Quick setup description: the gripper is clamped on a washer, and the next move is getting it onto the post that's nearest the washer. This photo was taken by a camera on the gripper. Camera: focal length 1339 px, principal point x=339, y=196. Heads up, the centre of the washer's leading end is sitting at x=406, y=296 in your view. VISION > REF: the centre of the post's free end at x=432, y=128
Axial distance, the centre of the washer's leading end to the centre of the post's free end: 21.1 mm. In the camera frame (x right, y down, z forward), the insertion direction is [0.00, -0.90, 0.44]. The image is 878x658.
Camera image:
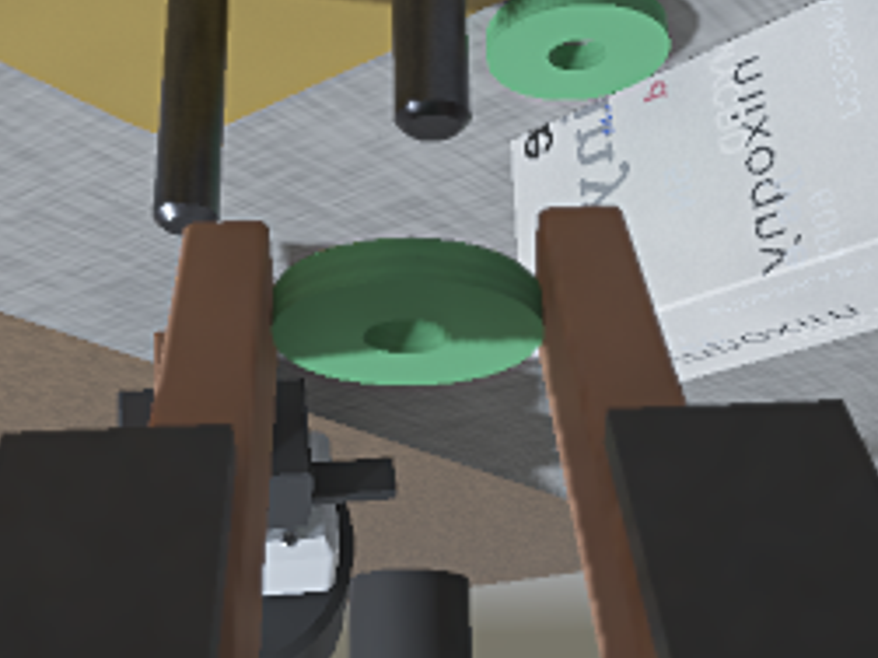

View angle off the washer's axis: 66 degrees
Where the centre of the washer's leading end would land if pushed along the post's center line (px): x=403, y=126
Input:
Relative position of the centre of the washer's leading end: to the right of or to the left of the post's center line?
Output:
Left
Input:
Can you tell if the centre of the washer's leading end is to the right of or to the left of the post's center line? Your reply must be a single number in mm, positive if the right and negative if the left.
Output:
-3.5
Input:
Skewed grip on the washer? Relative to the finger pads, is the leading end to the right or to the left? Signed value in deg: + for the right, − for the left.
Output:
2
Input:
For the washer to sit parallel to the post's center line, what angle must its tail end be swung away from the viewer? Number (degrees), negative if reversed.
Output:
3
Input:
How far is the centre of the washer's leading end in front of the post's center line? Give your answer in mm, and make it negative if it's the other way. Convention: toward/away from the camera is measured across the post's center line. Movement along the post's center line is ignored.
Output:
0.8
